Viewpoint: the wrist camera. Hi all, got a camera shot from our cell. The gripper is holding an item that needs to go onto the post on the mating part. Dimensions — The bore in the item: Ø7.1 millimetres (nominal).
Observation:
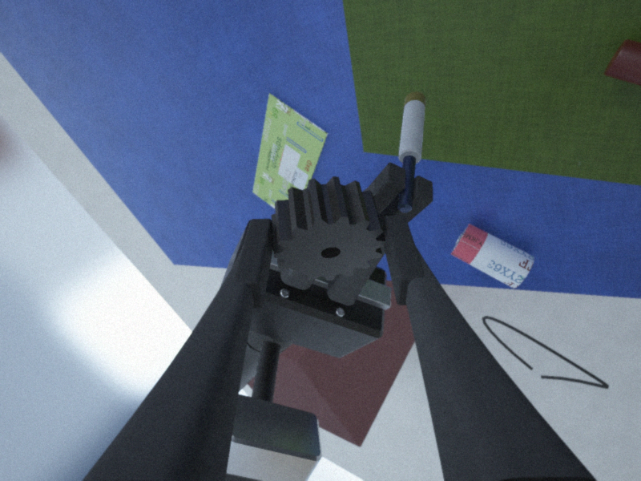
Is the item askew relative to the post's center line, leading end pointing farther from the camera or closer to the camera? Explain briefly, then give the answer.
Leading end at (324, 214)
10 mm back along its center line: (327, 235)
If it were straight, that would be at (318, 236)
The difference has a component of 1.3 px closer to the camera
At about 1.38 px/mm, that's 1.3 / 1.38 = 0.9 mm
Its tail end leans asin(0.9 / 10) = 5° that way, so its leading end points farther from the camera
Answer: Farther
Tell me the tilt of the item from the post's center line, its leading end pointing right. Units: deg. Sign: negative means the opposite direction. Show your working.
Leading end at (324, 214)
10 mm back along its center line: (327, 235)
If it were straight, that would be at (318, 236)
The difference has a component of 8.6 px right
At about 2.71 px/mm, that's 8.6 / 2.71 = 3.2 mm
Its tail end leans asin(3.2 / 10) = 19° that way, so its leading end points left
Answer: -19
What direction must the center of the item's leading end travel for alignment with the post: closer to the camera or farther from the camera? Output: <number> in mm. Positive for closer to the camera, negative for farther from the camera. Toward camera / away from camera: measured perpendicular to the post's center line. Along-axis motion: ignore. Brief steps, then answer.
Leading end at (324, 214), post at (404, 210)
Gap along the axis ≈ 7.0 mm
Pushed straight on, it lands at (327, 199)
Its miss has a component of 1.3 px farther from the camera
Scale that way ≈ 1.52 px/mm
Offset = 1.3 / 1.52 = 0.9 mm
Answer: 0.9
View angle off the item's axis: 51°
